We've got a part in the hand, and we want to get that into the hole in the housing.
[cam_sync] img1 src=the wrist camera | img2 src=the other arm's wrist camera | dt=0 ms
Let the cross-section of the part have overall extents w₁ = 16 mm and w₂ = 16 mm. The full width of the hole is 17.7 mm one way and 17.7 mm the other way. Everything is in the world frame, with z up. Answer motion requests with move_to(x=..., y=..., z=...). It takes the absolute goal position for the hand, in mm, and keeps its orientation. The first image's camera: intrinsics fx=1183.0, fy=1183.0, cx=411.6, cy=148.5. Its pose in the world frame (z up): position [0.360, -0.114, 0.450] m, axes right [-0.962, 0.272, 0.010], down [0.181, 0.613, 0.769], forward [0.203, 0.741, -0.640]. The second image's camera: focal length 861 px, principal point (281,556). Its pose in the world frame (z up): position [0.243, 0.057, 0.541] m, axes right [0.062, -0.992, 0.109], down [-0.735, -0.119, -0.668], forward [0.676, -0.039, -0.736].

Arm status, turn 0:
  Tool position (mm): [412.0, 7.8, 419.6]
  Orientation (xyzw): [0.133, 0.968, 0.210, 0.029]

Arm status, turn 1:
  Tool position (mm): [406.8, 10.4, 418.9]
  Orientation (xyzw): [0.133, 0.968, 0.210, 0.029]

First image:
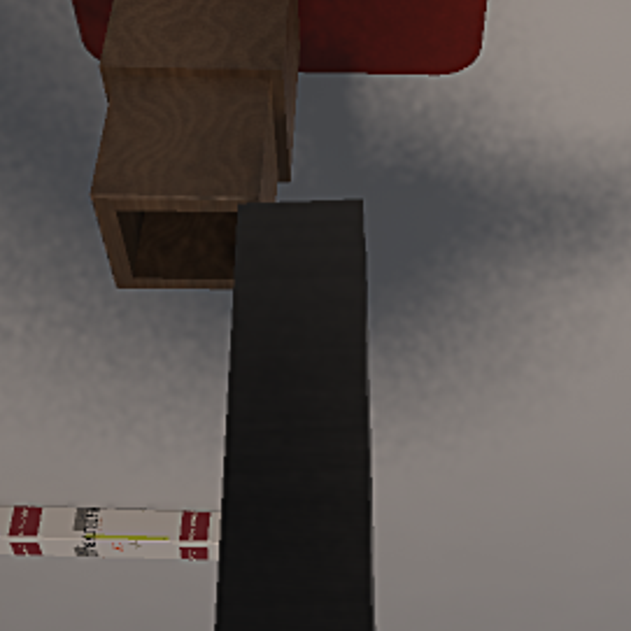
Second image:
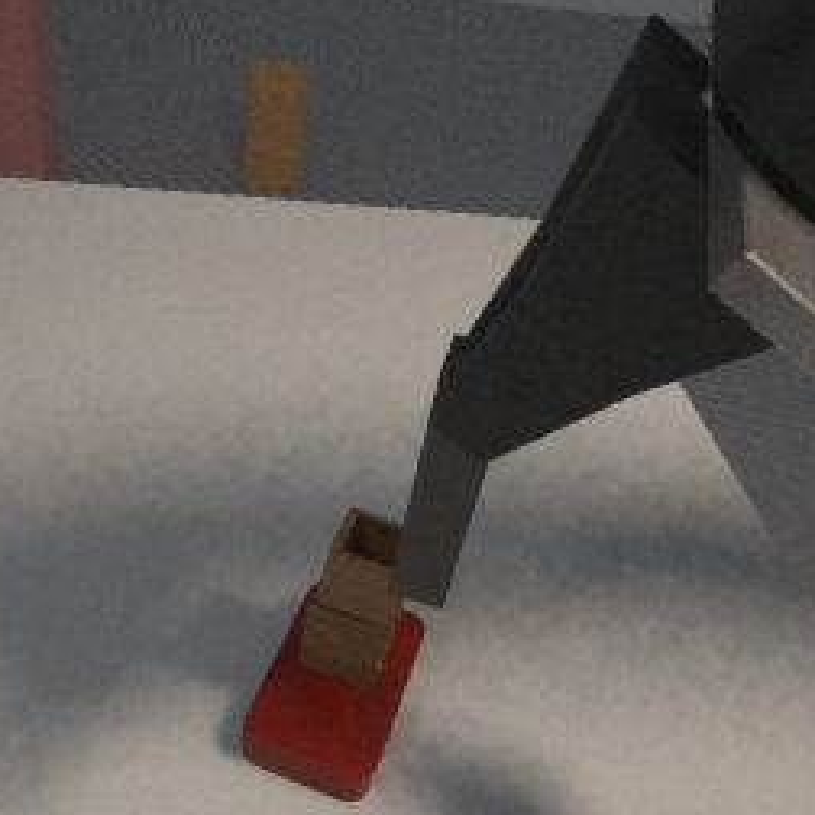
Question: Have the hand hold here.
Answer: move_to(x=406.8, y=10.4, z=418.9)
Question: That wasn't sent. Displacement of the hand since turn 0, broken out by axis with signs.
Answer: [-5.2, 2.6, -0.7]
